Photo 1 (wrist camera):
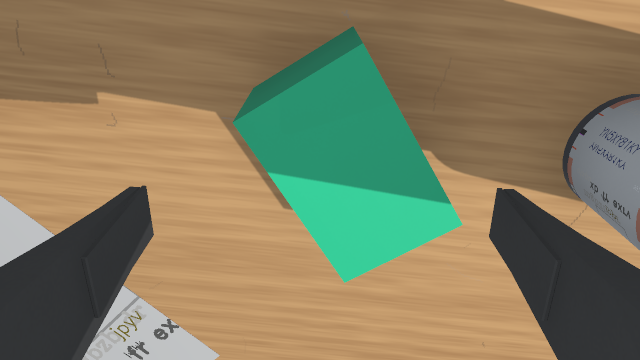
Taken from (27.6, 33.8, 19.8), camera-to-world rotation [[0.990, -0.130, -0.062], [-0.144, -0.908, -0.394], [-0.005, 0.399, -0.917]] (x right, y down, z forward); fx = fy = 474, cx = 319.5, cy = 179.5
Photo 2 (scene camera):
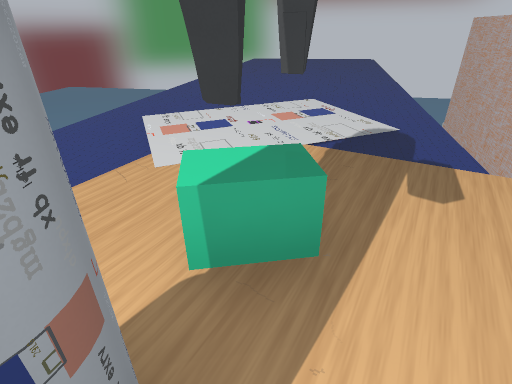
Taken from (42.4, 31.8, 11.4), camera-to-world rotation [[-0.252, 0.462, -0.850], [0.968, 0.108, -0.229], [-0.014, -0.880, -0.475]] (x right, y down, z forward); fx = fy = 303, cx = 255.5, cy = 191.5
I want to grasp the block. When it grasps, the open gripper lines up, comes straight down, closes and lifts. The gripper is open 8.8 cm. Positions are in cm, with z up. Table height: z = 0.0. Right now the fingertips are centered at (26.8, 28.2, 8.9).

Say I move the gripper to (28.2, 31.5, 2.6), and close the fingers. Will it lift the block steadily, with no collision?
No

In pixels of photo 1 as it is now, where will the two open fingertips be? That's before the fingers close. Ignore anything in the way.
(221, 40) and (472, 41)
